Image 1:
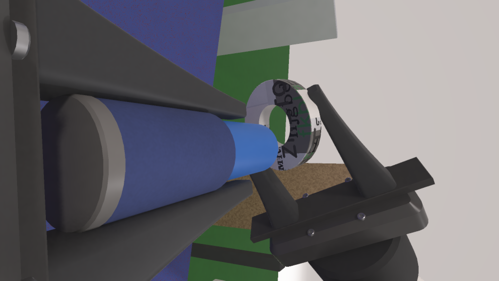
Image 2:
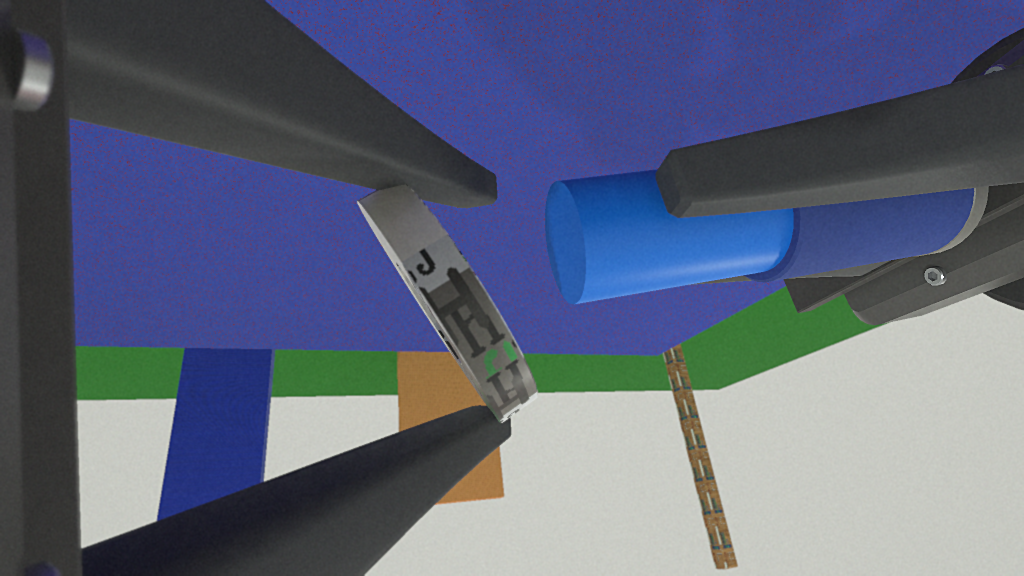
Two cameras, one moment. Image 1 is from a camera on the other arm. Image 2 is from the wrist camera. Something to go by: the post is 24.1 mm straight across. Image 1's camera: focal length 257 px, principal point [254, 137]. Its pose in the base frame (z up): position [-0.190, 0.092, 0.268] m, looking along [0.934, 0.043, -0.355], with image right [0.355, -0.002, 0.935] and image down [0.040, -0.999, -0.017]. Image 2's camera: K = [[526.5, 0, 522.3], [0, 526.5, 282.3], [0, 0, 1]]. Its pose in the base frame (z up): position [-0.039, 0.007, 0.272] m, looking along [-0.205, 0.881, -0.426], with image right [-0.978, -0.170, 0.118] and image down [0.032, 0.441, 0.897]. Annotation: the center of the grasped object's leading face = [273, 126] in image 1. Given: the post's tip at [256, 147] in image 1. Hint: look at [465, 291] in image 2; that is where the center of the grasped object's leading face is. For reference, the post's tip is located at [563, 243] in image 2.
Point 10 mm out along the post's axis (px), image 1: [264, 147]
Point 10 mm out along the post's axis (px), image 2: [513, 250]
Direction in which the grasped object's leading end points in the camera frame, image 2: [0.82, -0.53, 0.21]

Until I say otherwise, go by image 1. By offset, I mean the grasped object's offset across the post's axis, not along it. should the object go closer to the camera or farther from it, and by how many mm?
farther from the camera, 1.2 mm

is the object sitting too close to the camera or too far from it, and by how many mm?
too close to the camera, 1.2 mm
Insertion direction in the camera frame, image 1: [-0.46, 0.00, -0.89]
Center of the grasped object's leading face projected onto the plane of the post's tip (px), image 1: [258, 124]

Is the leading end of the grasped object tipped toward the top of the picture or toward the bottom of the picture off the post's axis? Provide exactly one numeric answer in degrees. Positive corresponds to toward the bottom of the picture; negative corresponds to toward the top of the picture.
9

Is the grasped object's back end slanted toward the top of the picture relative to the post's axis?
Yes
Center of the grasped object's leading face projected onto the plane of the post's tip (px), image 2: [554, 276]
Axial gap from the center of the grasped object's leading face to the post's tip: 19.2 mm
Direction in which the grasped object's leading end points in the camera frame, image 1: [-0.75, 0.16, -0.65]
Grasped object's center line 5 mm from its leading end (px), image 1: [279, 125]

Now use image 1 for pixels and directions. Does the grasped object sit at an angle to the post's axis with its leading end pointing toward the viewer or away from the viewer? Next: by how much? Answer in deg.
Away, 22 degrees

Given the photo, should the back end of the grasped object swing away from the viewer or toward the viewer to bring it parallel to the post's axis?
Away

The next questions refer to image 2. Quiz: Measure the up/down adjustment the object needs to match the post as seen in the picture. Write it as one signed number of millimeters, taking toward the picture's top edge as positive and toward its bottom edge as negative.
+6.5 mm

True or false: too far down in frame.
True
